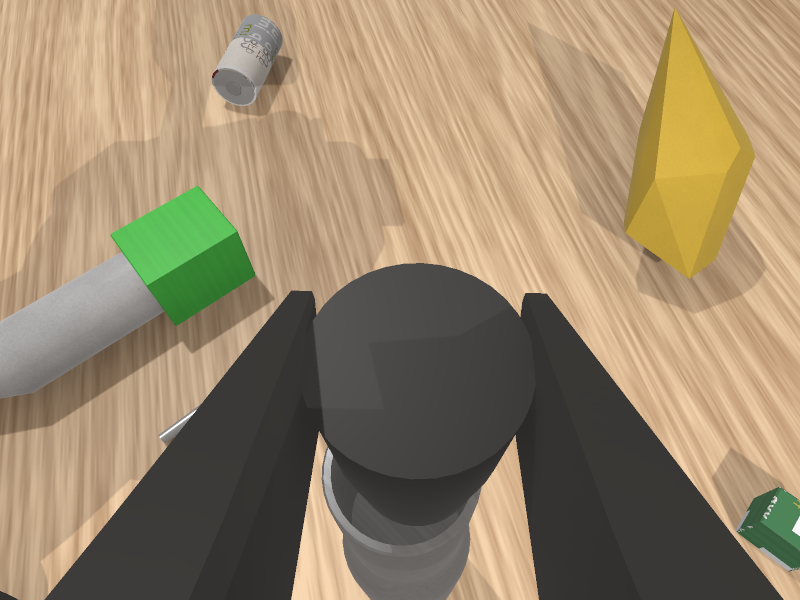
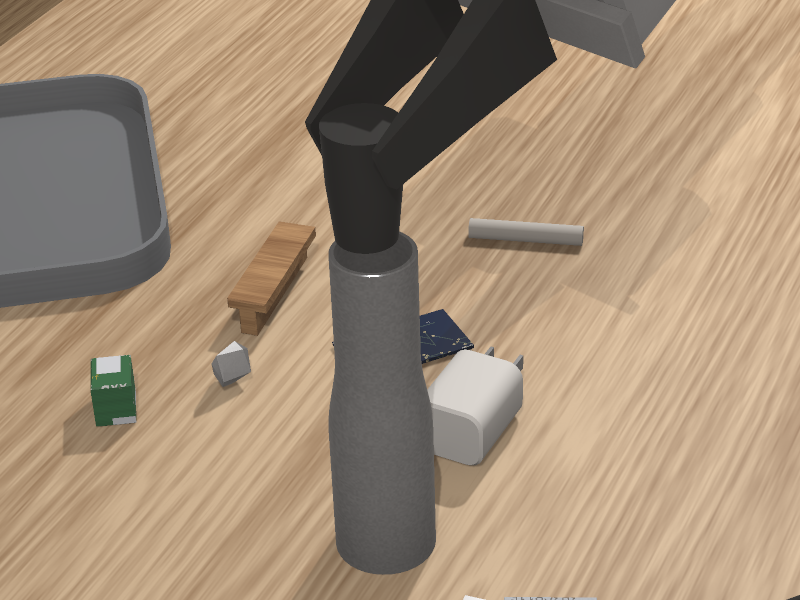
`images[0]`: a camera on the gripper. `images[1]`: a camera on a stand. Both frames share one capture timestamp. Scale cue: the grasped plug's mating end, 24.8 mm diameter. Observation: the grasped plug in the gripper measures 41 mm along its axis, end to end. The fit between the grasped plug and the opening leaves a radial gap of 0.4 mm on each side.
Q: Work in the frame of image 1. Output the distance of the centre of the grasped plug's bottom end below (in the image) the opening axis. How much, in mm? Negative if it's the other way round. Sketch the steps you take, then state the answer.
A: Tip at (416, 462), opening at (401, 469)
Gap along the axis ≈ 4.6 mm
Pushed straight in, it lands at (416, 470)
Its miss has a component of 0.9 px down in the image
Scale that way ≈ 5.62 px/mm
Offset = 0.9 / 5.62 = 0.2 mm
=> +0.2
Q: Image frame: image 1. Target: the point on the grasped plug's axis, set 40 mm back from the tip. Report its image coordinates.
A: (417, 364)
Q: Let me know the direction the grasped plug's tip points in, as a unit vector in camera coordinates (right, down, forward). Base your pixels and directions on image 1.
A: [0.02, 0.52, 0.85]
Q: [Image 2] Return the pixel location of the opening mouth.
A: (373, 250)
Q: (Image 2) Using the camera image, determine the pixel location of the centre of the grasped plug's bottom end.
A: (366, 236)
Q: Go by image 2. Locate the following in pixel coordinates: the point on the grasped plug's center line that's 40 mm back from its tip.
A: (361, 127)
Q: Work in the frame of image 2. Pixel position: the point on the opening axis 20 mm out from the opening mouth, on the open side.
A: (370, 198)
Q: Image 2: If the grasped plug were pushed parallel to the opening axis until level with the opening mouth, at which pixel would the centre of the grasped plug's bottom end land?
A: (367, 247)
